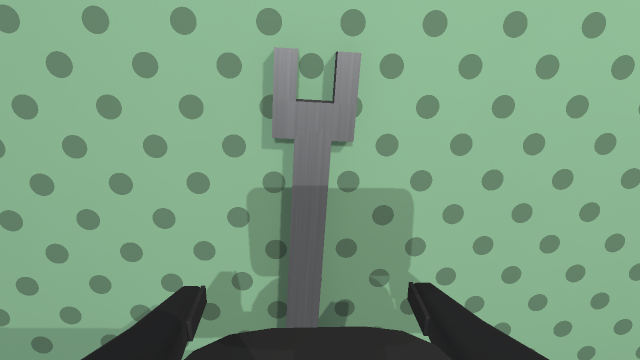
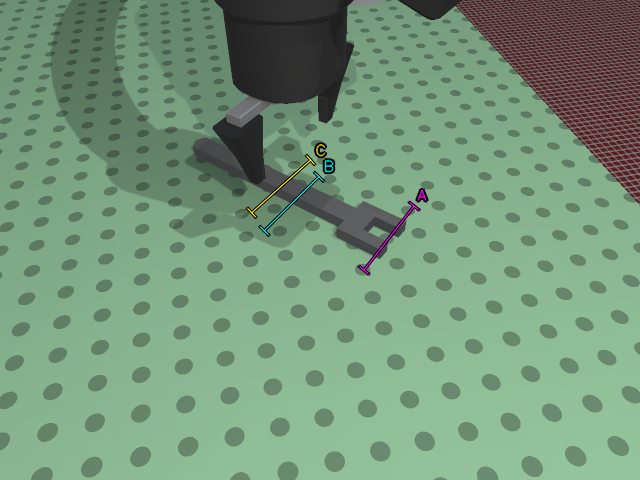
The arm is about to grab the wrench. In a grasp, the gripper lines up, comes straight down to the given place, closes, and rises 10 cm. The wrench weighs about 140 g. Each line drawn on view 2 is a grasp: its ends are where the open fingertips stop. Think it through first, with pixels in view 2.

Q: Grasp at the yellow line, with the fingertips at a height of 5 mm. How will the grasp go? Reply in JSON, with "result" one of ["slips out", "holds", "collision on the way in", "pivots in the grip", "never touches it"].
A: Open fingertips: [251, 212] and [310, 160]
Way in: clear.
The fingers overlap it by 3 mm from their tips.
Width at the pads: 12 mm
Once gripped, the pads press on it head-on.
Weight: about 140 g
Center of mass: [296, 192], 11 mm horizontally from the middle of where it's gripped
The pads can hold that.
Answer: {"result": "holds"}
